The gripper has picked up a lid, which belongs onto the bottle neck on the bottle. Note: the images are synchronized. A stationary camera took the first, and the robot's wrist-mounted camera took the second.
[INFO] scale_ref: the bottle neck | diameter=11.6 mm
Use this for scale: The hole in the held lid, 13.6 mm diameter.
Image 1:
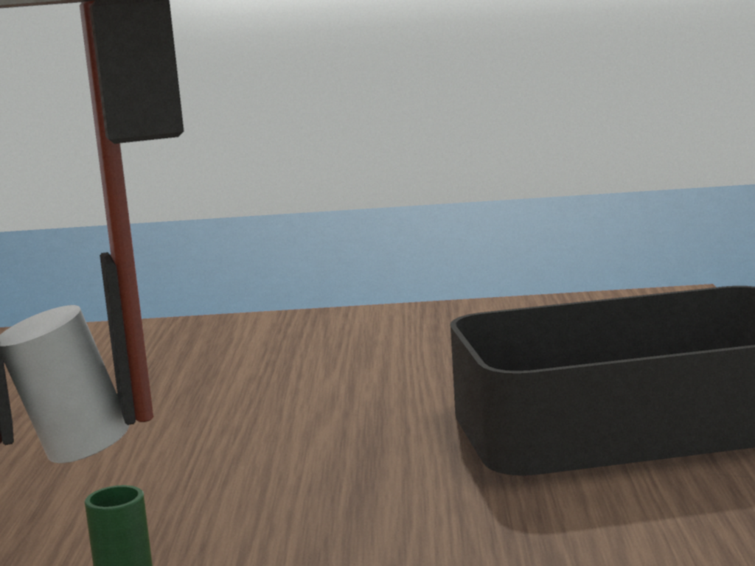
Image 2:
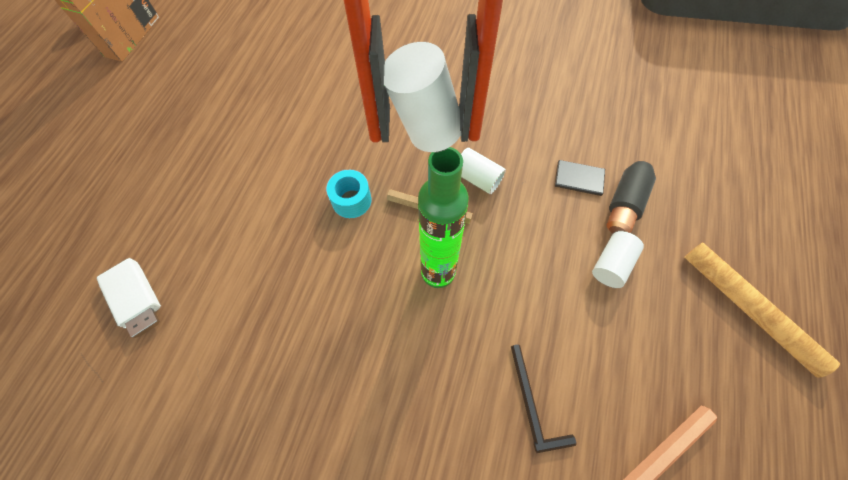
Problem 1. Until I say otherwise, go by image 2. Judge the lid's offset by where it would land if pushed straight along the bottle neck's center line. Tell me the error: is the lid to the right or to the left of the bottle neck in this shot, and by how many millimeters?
To the left, 3.4 millimeters
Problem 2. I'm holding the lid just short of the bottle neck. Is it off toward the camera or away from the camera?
It's off away from the camera.
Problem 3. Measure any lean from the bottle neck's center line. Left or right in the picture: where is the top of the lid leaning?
Left
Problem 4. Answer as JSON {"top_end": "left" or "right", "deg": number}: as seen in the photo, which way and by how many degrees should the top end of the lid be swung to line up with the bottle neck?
{"top_end": "right", "deg": 15}
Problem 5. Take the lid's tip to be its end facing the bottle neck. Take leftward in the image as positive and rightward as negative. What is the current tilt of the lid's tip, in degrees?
-15°
